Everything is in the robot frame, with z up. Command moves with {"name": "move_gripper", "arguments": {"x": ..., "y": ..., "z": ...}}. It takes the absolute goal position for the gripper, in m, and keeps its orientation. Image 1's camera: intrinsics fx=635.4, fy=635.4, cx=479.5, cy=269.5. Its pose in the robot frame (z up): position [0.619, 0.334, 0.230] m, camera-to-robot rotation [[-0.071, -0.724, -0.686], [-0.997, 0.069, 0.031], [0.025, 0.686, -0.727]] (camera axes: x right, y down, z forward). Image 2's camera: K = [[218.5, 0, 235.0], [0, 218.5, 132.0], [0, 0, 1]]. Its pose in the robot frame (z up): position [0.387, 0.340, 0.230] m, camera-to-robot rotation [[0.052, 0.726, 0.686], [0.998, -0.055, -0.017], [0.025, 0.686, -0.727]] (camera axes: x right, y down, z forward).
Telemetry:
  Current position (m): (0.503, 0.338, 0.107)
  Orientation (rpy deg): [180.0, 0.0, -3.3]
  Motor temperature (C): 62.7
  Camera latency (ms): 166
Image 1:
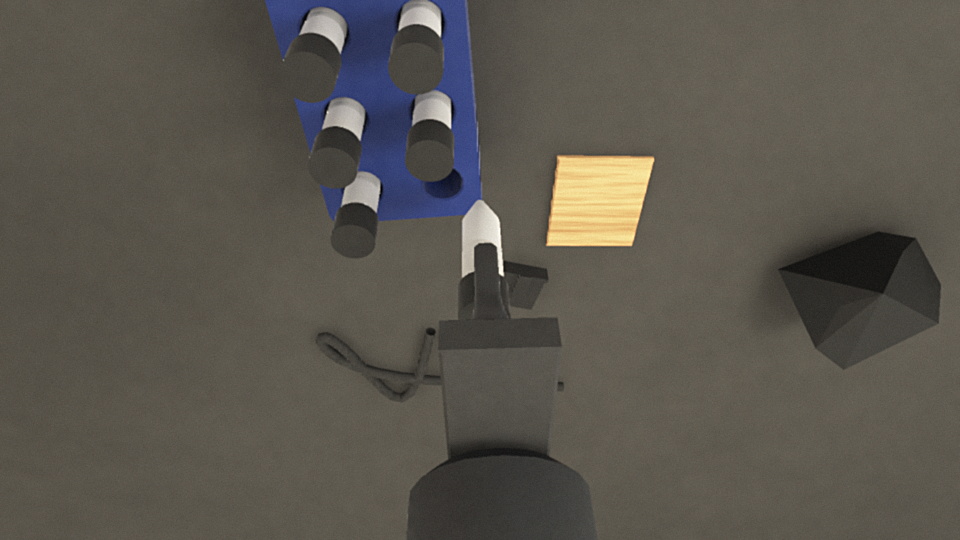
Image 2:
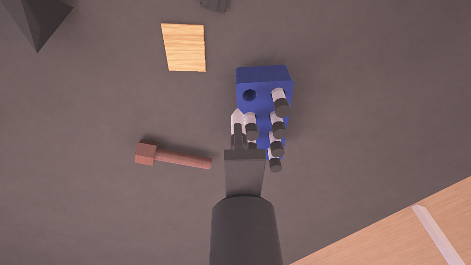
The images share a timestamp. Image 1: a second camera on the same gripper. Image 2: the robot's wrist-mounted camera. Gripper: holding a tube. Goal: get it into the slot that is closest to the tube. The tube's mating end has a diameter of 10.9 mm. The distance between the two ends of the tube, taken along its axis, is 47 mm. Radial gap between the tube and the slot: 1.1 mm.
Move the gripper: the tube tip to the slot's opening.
{"name": "move_gripper", "arguments": {"x": 0.500, "y": 0.350, "z": 0.091}}
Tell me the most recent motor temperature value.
62.7 C
